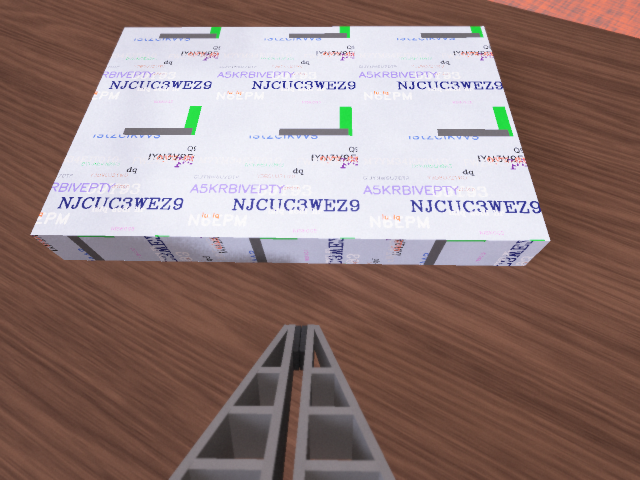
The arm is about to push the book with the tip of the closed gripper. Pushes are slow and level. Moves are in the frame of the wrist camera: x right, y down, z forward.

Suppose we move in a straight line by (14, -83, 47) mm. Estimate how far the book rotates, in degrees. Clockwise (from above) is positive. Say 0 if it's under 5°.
-11
